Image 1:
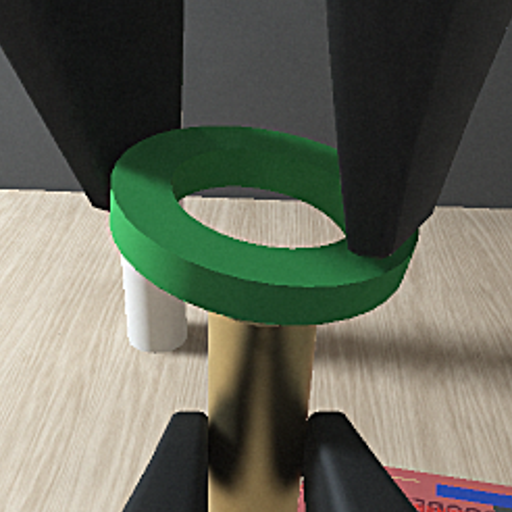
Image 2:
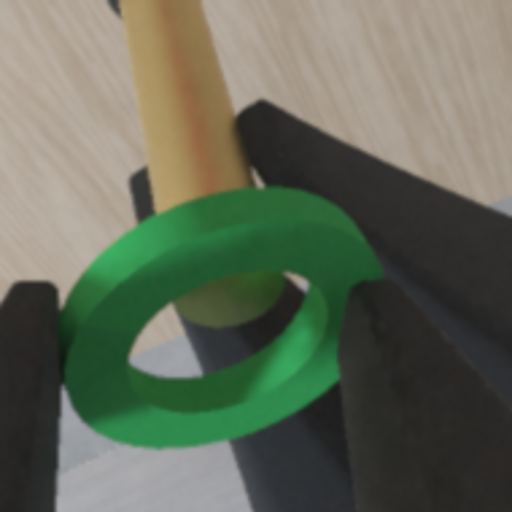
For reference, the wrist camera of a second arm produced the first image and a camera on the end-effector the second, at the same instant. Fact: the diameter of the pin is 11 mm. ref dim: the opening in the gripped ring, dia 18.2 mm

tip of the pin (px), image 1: [263, 295]
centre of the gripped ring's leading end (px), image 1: [258, 233]
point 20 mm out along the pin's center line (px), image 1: [274, 83]
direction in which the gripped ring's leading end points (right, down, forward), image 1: [-0.14, 0.73, 0.67]
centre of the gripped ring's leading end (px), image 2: [213, 311]
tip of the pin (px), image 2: [227, 288]
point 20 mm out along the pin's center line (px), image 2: [270, 469]
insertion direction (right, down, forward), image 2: [-0.11, -0.69, 0.72]
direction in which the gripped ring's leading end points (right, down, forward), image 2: [-0.28, -0.67, 0.69]
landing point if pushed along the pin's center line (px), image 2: [204, 271]
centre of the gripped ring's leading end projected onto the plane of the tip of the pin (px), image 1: [256, 278]
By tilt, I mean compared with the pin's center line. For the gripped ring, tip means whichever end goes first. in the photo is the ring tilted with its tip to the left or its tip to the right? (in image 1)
left
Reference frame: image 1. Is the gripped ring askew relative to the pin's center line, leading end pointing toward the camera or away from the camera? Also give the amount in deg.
away, 5°
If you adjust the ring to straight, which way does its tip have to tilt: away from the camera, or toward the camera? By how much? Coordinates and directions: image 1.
Toward the camera, 5 degrees
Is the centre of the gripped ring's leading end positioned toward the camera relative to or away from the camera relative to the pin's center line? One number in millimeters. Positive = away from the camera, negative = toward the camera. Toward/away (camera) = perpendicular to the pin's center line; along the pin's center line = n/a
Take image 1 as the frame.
+3.4
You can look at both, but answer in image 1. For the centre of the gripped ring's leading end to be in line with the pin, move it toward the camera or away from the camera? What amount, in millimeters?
toward, 3.4 mm
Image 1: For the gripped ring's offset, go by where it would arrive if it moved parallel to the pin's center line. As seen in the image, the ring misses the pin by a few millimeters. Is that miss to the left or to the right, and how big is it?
To the left, 0.8 mm
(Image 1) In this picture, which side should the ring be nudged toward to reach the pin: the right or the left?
It should be nudged toward the right.
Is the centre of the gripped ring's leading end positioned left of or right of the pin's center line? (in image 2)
left
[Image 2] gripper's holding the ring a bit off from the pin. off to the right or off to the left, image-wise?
to the left
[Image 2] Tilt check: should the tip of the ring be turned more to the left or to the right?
right
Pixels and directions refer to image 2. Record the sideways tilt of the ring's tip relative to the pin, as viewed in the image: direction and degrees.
Left, 10°
